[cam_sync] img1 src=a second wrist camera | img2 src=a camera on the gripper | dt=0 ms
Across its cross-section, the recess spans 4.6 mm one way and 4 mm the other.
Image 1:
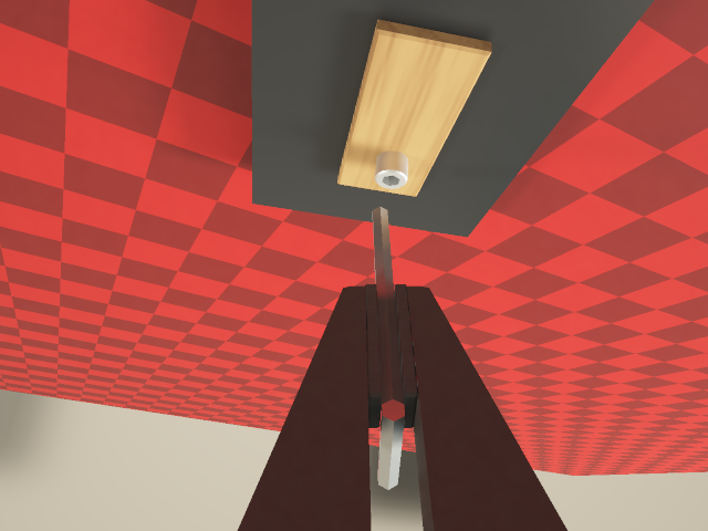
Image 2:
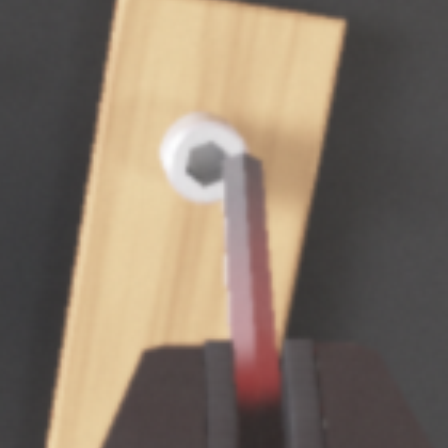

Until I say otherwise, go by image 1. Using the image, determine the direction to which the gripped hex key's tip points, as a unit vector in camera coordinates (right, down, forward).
[0.00, -0.65, 0.76]
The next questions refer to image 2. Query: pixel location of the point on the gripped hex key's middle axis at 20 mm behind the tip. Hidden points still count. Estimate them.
[251, 320]
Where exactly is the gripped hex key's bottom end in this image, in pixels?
[241, 168]
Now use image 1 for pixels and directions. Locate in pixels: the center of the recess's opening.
[390, 180]
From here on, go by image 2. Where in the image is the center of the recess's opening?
[208, 164]
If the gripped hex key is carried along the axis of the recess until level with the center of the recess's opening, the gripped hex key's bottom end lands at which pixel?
[230, 150]
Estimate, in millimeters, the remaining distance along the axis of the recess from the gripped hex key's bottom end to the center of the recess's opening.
8 mm
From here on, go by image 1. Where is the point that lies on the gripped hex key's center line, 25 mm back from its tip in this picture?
[384, 284]
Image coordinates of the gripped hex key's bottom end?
[379, 213]
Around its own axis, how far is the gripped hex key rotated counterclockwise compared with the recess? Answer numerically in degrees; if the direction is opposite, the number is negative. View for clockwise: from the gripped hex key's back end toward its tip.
11
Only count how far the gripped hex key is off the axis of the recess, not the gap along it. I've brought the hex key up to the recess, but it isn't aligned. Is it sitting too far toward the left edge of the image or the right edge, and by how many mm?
The left edge, 2 mm
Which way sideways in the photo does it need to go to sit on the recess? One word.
right
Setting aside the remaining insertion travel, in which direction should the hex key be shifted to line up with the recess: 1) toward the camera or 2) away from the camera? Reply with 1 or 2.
1
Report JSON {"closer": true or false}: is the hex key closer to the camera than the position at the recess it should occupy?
{"closer": false}
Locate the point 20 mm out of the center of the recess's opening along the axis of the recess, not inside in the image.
[386, 255]
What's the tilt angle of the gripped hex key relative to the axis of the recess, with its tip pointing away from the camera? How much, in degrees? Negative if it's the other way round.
24
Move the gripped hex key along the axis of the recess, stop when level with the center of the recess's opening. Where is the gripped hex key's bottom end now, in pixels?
[382, 183]
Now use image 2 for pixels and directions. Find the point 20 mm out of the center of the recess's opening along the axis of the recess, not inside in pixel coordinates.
[234, 214]
